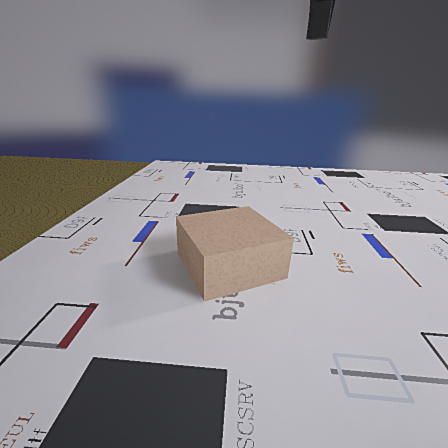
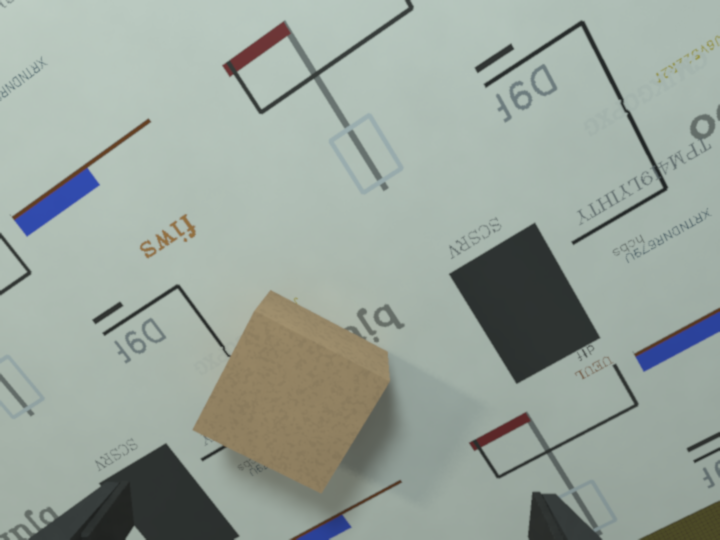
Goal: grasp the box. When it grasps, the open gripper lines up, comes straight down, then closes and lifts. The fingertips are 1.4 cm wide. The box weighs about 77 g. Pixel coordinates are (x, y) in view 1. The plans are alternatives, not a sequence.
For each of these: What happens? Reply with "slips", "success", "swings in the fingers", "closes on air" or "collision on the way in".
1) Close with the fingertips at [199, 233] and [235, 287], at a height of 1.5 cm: success
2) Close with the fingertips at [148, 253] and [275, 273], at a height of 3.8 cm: slips
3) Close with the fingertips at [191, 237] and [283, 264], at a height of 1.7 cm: collision on the way in
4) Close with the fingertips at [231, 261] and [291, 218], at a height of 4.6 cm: closes on air
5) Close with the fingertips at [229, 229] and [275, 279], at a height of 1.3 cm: success
